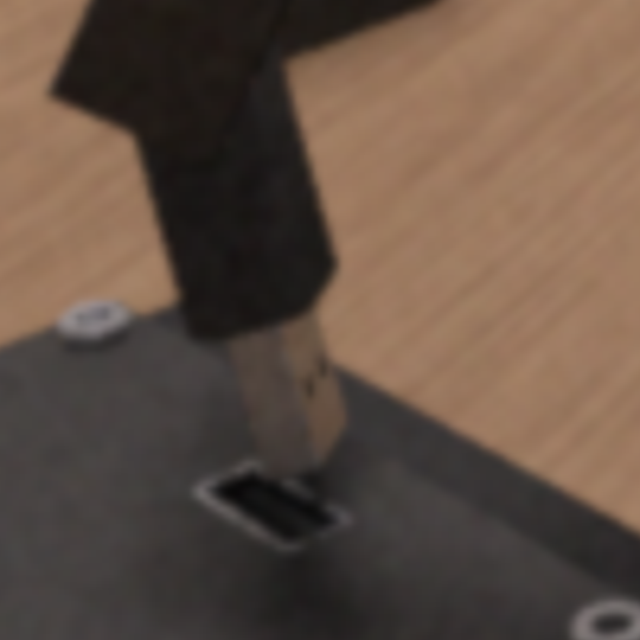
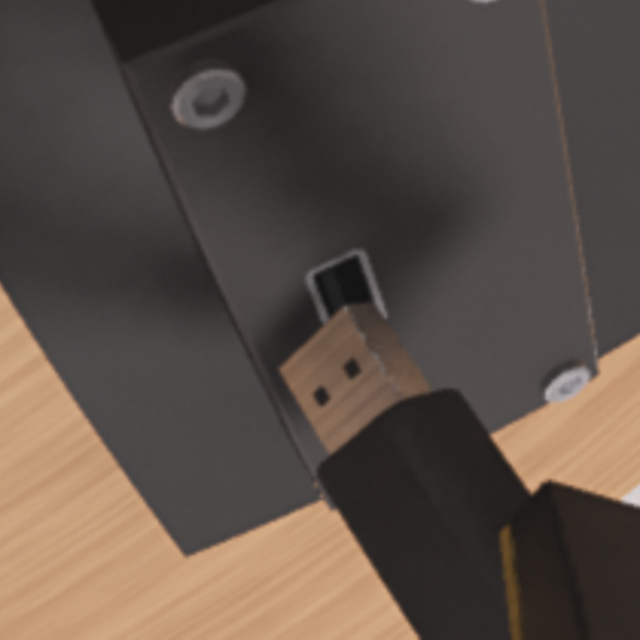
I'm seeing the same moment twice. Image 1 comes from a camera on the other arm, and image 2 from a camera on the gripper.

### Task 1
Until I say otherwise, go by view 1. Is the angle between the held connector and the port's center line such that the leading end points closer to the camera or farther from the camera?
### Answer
closer

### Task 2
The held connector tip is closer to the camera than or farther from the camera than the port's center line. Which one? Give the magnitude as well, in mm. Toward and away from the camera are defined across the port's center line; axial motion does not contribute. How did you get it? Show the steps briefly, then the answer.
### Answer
View 1: leading end at (307, 452), port at (271, 505)
View 2: leading end at (325, 334), port at (347, 298)
Let g be the gap along the axis, d the offset away from view 1's camera, and s the offset to the right in view 1
s ≈ 3.2 mm
In view 1 it looks 3.6 mm out along the axis: 0.88 g + 0.48 d = 3.6
In view 2 it looks -3.8 mm across the axis (right is positive): -0.62 d - 0.79 s = -3.8
Solving: g = 3.0 mm, d = 2.1 mm
=> farther, 2.1 mm

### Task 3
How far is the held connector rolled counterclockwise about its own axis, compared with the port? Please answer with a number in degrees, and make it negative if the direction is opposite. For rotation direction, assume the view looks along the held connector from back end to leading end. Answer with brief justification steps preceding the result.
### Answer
Across its leading end, its midline runs from (280, 458) to (334, 445)
Matched to the port, that would run from (283, 463) to (330, 440)
So it's rolled about 43° clockwise
=> -43

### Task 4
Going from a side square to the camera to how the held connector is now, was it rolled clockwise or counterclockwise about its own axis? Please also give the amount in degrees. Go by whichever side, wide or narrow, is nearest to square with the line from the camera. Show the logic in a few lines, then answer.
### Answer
Across its leading end, its midline runs from (280, 458) to (334, 445)
Square to the camera, that would run from (279, 461) to (335, 442)
So it's rolled about 16° clockwise
=> clockwise, 16°

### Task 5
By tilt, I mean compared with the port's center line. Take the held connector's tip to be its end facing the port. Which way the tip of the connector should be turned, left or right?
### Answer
It should be turned to the left.

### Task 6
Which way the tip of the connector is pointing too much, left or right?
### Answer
It points too much to the right.

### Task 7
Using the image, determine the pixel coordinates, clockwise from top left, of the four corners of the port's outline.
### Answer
(200, 490), (254, 465), (344, 521), (289, 547)

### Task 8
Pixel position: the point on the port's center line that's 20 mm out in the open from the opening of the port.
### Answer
(246, 271)

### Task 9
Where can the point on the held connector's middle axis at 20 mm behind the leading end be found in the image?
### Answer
(240, 210)

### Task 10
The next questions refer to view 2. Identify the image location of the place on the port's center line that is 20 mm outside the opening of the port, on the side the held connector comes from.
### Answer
(439, 437)

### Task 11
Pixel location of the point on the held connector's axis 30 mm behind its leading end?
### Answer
(483, 579)

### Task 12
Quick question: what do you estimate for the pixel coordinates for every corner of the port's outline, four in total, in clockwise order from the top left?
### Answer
(311, 274), (358, 252), (381, 320), (337, 340)

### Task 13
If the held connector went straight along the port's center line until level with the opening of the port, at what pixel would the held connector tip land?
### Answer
(313, 315)

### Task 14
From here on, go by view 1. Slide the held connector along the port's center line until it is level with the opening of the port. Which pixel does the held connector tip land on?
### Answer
(310, 485)
